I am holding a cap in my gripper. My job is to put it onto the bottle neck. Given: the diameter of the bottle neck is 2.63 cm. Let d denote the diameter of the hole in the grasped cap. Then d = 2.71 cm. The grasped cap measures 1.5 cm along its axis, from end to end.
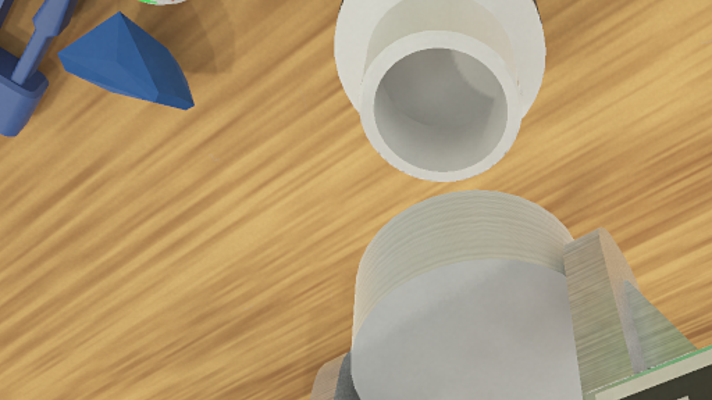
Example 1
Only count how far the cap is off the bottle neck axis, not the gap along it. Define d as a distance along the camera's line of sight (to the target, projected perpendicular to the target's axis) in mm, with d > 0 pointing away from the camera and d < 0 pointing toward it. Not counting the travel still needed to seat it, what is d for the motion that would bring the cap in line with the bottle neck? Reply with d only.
-10
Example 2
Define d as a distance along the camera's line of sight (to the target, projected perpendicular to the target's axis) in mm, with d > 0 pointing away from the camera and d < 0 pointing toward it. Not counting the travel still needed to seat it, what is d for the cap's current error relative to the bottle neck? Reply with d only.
10
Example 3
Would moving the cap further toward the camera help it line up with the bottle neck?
Yes
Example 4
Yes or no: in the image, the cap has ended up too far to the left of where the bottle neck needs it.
No
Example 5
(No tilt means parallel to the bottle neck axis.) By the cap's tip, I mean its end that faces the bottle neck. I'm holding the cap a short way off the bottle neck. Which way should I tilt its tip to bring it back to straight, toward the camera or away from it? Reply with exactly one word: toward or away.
toward
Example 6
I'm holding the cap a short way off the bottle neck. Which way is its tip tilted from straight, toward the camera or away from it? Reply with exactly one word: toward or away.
away
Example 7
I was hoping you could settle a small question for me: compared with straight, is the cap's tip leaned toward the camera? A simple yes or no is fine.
No
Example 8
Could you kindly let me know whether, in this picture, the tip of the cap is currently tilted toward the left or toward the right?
The tip is tilted toward the left.
